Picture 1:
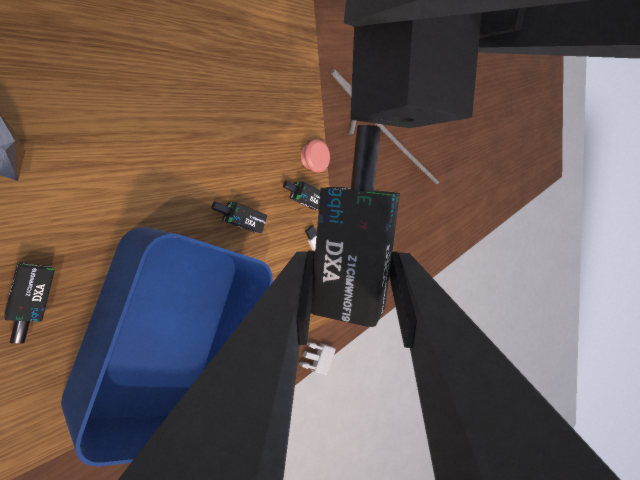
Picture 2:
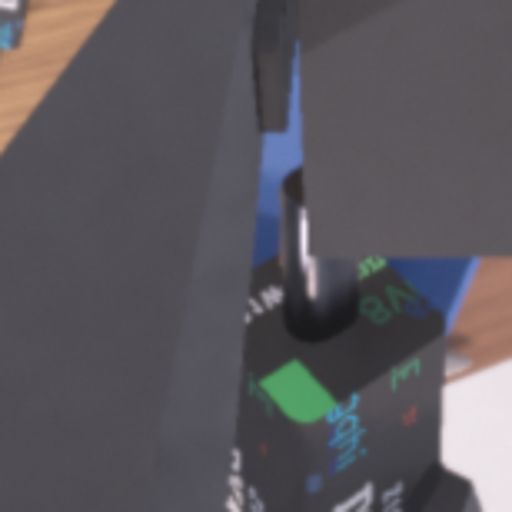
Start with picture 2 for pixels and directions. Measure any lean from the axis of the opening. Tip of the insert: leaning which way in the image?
Right

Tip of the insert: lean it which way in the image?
Left

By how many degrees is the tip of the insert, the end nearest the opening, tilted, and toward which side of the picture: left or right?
2° to the right

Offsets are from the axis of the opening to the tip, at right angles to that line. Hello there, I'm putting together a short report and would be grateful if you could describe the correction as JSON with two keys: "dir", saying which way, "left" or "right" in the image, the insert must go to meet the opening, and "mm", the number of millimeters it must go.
{"dir": "right", "mm": 10.3}

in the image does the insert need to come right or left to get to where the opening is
right

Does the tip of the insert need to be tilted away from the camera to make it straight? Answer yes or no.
yes
